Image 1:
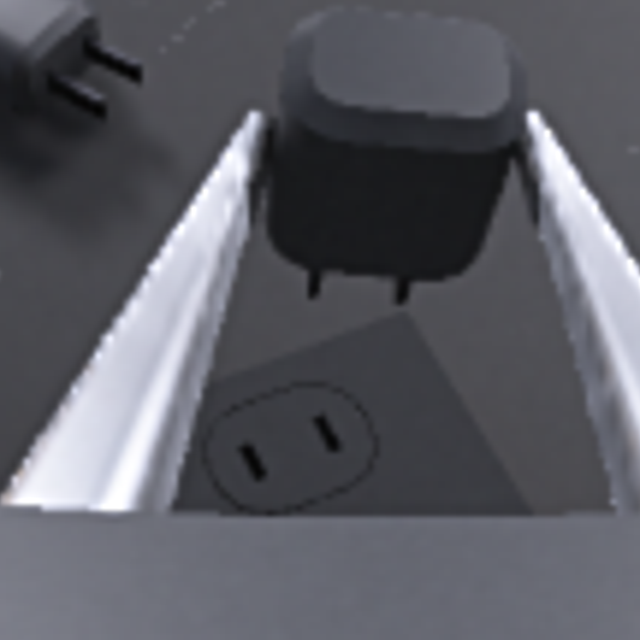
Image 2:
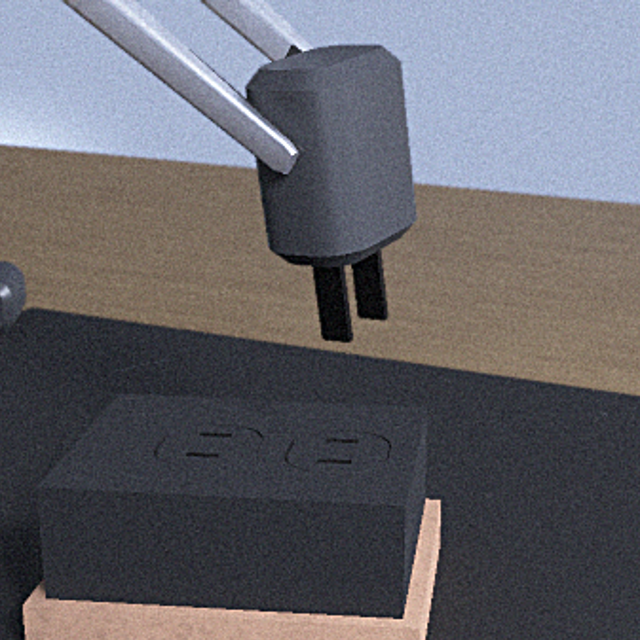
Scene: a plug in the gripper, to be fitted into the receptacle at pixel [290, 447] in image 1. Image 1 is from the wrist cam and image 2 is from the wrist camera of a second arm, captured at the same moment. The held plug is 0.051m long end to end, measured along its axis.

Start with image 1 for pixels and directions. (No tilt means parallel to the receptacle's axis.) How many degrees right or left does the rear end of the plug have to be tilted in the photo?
7° left.

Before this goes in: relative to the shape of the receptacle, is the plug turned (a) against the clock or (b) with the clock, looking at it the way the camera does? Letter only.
b

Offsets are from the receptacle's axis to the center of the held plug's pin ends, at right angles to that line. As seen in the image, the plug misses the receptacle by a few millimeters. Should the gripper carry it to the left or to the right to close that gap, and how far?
To the left, 11 mm

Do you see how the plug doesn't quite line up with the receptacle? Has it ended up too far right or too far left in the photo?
It's ended up too far right.

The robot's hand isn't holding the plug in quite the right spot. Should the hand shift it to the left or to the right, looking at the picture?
It should shift it to the left.

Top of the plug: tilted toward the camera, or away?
Toward

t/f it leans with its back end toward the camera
true

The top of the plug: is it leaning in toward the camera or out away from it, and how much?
In toward the camera, 4 degrees

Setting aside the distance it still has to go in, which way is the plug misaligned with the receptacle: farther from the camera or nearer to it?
Farther

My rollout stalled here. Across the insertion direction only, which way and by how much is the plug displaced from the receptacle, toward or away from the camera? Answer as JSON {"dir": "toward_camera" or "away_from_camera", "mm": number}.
{"dir": "away_from_camera", "mm": 10}
